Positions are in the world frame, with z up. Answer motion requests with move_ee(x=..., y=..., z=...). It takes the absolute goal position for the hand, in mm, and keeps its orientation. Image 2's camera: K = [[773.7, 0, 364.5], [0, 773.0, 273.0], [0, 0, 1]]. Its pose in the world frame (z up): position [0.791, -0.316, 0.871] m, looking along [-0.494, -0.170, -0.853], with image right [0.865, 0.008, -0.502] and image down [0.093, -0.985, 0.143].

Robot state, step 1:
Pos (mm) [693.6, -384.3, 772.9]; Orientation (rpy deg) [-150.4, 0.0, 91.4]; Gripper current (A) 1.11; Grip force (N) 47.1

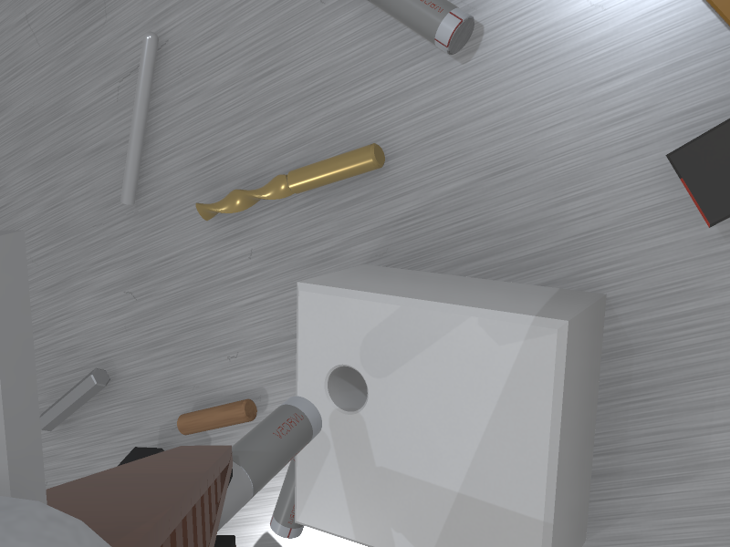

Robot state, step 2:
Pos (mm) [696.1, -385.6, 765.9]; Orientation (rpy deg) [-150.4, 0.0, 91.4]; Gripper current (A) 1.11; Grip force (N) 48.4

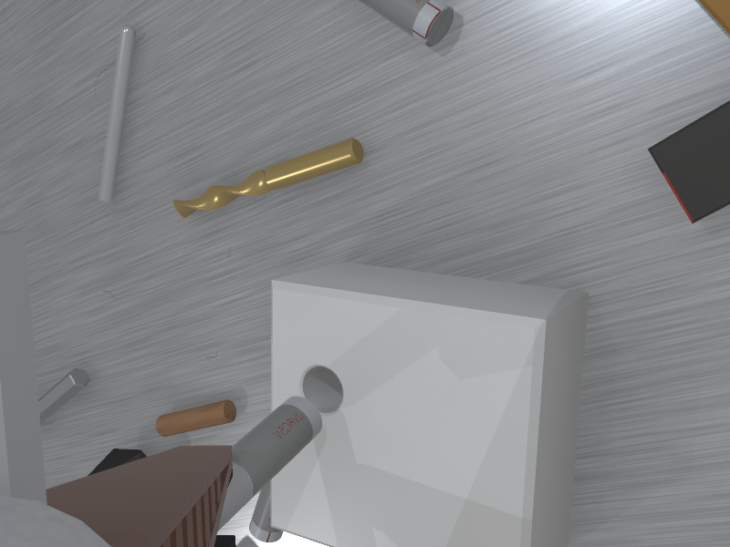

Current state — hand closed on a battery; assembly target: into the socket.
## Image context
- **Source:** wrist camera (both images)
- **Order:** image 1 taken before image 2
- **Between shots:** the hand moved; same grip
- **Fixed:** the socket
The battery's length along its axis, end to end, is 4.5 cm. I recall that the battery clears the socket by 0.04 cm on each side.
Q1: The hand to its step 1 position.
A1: move_ee(x=693.6, y=-384.3, z=772.9)

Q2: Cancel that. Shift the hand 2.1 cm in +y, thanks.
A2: move_ee(x=696.1, y=-364.6, z=765.9)

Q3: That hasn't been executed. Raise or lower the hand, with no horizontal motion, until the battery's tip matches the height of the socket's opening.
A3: move_ee(x=696.1, y=-385.6, z=758.2)
